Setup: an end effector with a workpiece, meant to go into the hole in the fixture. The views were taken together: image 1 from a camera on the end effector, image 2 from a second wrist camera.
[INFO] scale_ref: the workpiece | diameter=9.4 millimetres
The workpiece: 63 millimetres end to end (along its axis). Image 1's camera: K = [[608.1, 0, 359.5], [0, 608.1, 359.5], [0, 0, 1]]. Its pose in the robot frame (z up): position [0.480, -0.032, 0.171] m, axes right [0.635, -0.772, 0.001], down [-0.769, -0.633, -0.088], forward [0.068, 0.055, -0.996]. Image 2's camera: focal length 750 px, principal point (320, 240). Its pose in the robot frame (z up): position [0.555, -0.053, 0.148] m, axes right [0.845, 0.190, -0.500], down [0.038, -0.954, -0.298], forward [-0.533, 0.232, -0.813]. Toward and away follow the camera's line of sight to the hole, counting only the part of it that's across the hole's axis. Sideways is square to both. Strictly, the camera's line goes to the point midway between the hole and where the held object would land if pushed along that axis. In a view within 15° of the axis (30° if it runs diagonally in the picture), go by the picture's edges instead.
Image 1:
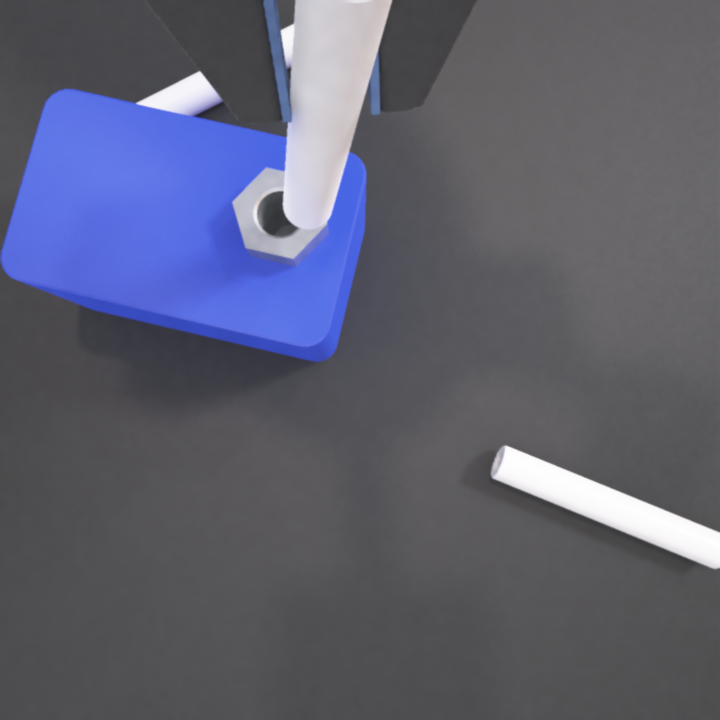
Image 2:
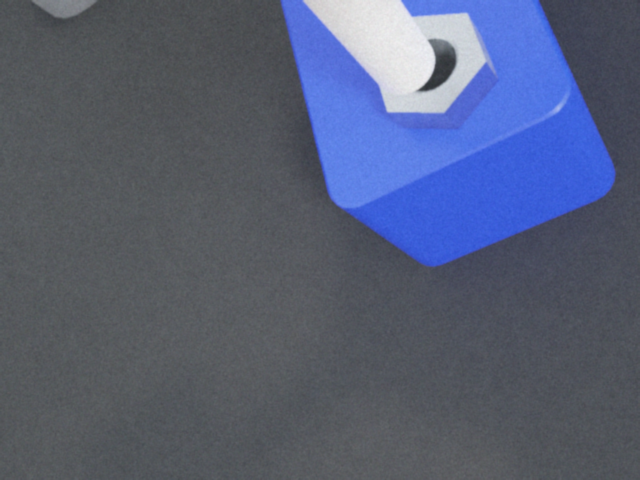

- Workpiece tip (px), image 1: (307, 205)
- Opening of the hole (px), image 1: (279, 212)
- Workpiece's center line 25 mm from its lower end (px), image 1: (318, 145)
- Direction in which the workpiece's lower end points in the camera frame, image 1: [-0.15, 0.11, 0.98]
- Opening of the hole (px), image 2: (427, 63)
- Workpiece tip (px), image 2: (404, 64)
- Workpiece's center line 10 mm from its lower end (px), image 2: (381, 35)
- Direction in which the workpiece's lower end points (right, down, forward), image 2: [0.42, 0.20, 0.89]
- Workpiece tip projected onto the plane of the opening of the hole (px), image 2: (433, 100)
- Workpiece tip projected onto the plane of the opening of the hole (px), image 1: (312, 224)
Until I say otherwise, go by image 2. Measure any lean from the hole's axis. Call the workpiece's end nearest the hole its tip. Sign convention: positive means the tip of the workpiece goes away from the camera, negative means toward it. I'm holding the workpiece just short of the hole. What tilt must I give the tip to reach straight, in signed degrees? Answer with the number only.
-8
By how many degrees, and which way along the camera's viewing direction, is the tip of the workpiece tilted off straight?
8° away from the camera
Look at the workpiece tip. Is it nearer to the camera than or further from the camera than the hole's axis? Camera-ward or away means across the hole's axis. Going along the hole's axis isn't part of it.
Nearer
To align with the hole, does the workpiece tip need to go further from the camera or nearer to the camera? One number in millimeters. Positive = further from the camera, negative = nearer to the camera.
6.9
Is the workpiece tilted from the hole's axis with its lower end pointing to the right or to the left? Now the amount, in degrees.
1 degree left
